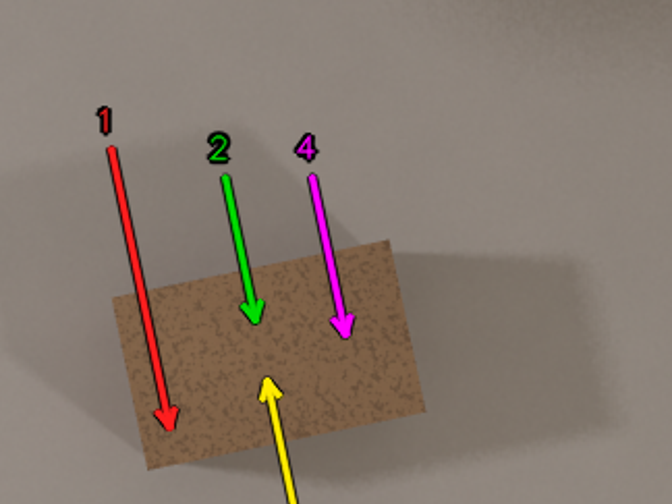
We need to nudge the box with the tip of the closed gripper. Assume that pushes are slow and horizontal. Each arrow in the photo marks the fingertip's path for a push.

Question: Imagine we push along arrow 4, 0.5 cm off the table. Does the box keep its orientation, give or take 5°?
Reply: No.
